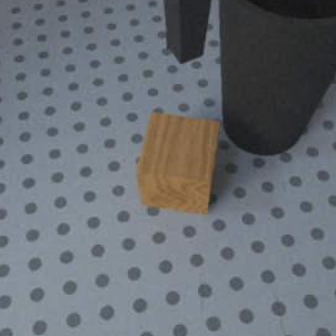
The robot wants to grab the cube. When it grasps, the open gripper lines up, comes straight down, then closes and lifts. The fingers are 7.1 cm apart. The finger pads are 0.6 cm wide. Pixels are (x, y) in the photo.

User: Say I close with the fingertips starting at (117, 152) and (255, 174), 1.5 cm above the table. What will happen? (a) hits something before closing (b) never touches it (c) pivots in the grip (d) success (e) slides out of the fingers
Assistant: d
